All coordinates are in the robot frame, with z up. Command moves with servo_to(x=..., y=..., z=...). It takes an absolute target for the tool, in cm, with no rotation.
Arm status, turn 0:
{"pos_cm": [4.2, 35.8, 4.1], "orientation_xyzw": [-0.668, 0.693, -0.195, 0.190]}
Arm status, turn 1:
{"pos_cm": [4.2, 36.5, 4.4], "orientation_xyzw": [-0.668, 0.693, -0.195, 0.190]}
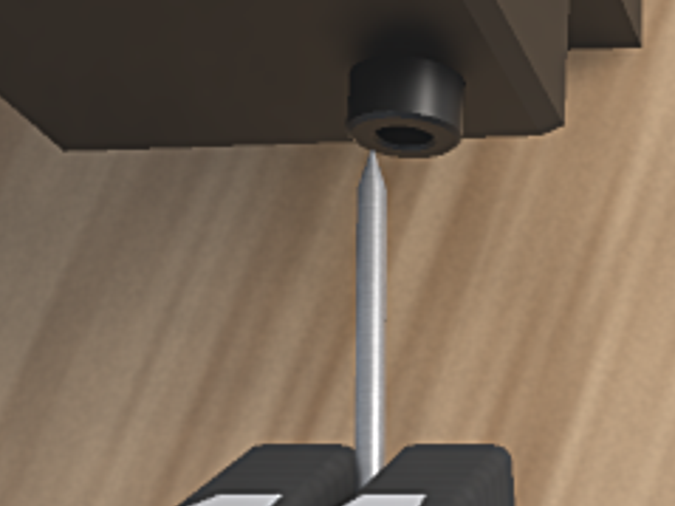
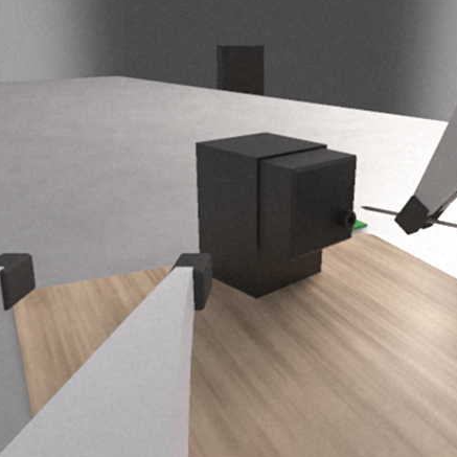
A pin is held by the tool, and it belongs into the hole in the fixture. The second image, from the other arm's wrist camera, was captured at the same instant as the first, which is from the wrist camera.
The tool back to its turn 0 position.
servo_to(x=4.2, y=35.8, z=4.1)
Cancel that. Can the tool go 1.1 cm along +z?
servo_to(x=4.2, y=36.5, z=5.5)
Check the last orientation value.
[-0.668, 0.693, -0.195, 0.190]
